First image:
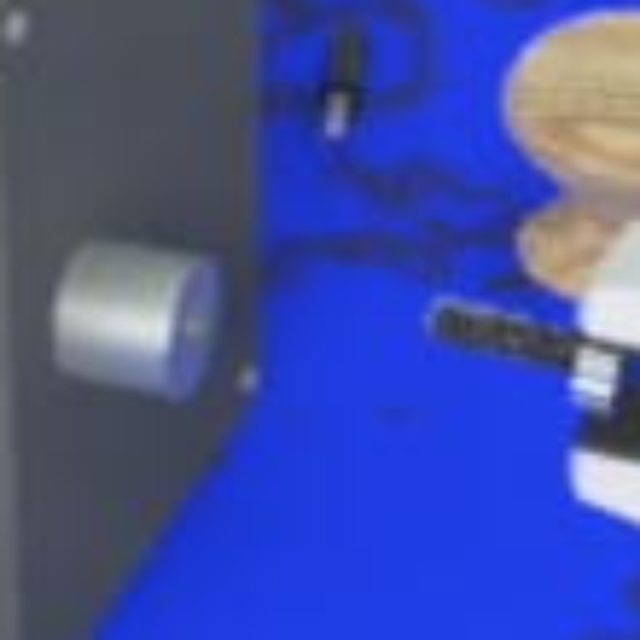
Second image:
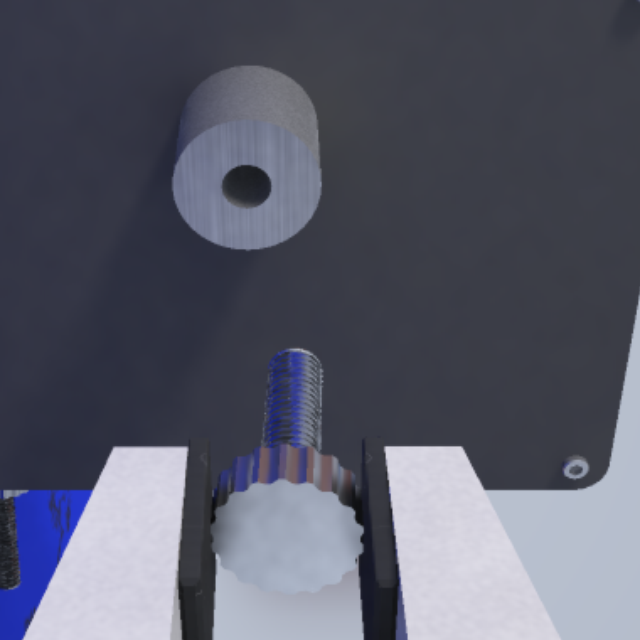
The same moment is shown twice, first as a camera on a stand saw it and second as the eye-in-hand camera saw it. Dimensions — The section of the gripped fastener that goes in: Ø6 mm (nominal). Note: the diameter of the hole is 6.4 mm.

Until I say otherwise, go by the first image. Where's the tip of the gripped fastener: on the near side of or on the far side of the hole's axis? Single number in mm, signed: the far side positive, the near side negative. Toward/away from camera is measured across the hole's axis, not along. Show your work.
The first image: tip at (433, 317), hole at (193, 328)
The second image: tip at (295, 368), hole at (246, 186)
Let g be the gap along the axis, d the offset away from the first image's camera, and s the offset downward in the first image
s ≈ -7.5 mm
In the first image it looks 30.5 mm out along the axis: 0.95 g + 0.32 d = 30.5
In the second image it looks 19.6 mm out along the axis: 0.49 g + 0.75 d - 0.44 s = 19.6
Solving: g = 31.8 mm, d = 1.0 mm
=> 1.0
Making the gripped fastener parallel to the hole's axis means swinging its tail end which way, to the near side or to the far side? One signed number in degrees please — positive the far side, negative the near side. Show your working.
If it were straight, the gripped fastener would be seen about 75° from end-on
It's seen about 75° from end-on
Its tail end leans 75 - 75 = 0°
=> 0
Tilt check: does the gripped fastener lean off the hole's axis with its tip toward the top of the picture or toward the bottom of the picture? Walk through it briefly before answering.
Tip at (433, 317)
20 mm back along its center line: (578, 353)
If it were straight, that would be at (580, 345)
The difference has a component of 8.3 px toward the bottom of the picture
At about 7.83 px/mm, that's 8.3 / 7.83 = 1.1 mm
Its tail end leans asin(1.1 / 20) = 3° that way, so its tip points toward the top of the picture
=> up
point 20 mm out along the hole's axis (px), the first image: (334, 356)
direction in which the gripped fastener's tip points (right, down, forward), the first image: [-0.91, -0.28, 0.32]
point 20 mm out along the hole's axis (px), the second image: (243, 272)
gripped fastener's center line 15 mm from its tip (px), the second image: (290, 456)
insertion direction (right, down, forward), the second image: [0.07, -0.57, 0.82]
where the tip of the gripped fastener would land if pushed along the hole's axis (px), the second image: (291, 219)
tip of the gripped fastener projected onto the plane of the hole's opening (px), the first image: (206, 273)
